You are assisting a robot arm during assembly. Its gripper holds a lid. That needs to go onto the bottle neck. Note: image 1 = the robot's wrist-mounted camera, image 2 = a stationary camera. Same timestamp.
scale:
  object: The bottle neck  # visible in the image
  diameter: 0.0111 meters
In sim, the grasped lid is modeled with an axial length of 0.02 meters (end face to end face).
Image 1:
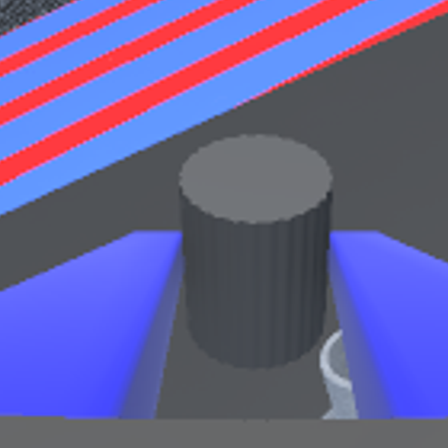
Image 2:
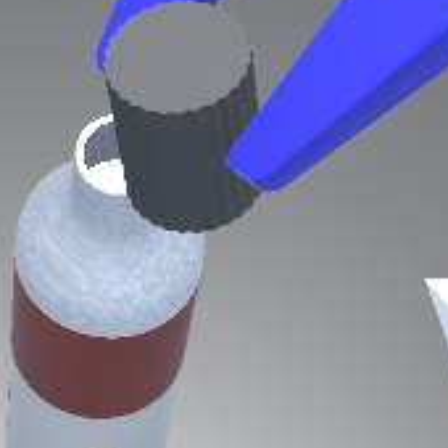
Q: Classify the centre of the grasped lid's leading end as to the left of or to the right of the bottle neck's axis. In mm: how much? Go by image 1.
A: 11 mm left
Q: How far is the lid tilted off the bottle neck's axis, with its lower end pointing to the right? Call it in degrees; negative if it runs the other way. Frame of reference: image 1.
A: -14
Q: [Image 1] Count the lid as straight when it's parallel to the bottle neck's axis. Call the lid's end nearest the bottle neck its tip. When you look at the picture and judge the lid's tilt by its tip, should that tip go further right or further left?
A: The tip should go further right.
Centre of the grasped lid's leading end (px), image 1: (256, 320)
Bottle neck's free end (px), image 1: (364, 352)
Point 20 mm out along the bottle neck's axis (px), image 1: (331, 227)
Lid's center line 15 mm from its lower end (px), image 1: (256, 217)
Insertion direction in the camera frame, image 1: [0.25, 0.79, 0.56]
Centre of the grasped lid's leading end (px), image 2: (195, 177)
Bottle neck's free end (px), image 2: (121, 154)
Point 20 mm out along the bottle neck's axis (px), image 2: (132, 62)
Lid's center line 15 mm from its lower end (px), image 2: (182, 89)
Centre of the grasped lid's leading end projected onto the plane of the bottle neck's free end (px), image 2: (188, 215)
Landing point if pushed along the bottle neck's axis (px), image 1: (274, 370)
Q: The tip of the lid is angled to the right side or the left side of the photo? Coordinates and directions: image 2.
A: It is angled to the right side.
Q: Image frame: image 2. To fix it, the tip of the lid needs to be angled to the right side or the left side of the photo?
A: It needs to be angled to the left side.
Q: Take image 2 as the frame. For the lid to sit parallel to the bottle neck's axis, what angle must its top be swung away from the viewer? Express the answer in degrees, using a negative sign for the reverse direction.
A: -8
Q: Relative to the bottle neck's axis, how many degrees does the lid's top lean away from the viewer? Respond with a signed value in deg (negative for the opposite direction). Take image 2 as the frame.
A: +8
